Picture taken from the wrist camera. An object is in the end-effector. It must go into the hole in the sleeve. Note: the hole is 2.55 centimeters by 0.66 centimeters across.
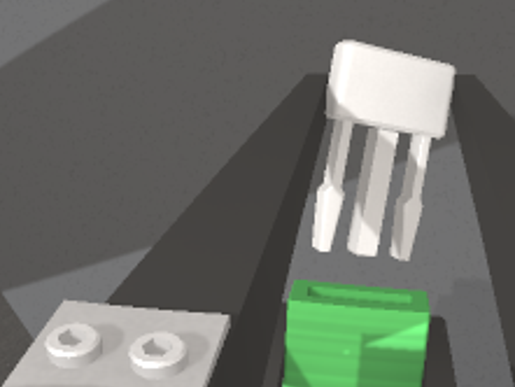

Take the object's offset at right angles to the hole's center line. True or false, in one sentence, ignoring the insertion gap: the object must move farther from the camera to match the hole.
True, it must move farther from the camera.

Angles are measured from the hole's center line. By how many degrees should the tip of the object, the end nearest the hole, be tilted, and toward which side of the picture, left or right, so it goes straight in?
5° to the right

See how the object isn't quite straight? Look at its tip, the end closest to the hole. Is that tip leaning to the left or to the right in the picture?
Left

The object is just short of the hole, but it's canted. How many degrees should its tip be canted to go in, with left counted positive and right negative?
-5°

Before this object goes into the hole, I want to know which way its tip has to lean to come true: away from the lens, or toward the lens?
Away from the lens
